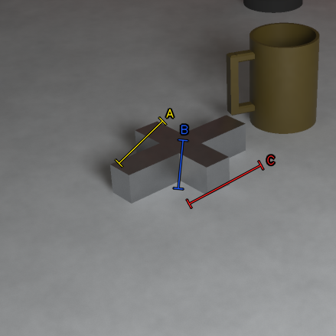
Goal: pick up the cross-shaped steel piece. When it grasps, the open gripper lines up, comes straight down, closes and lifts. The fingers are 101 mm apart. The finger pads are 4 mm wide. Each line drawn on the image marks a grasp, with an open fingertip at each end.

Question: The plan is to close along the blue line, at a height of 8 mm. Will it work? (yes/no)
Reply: yes
